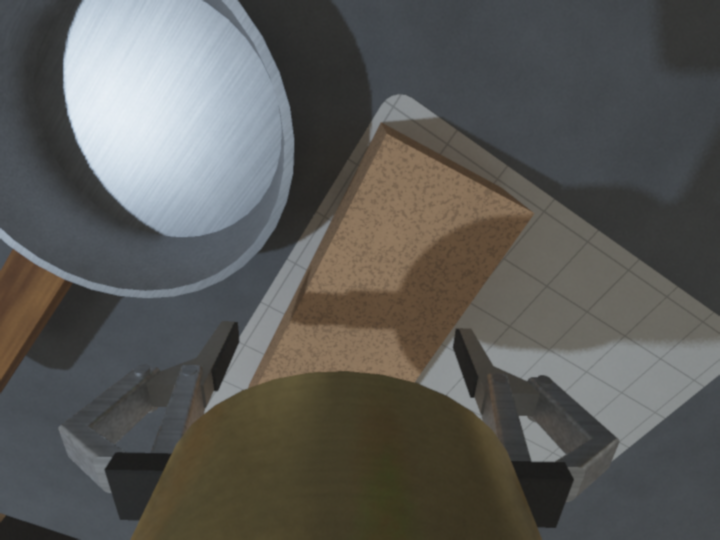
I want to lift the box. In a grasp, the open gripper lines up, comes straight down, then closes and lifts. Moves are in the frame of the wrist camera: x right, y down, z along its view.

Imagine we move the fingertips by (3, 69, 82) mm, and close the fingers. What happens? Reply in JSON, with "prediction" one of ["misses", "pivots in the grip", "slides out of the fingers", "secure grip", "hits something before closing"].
{"prediction": "slides out of the fingers"}

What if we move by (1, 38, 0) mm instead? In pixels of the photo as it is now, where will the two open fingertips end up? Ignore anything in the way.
(240, 424) and (455, 430)

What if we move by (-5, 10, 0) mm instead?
(226, 356) and (441, 362)
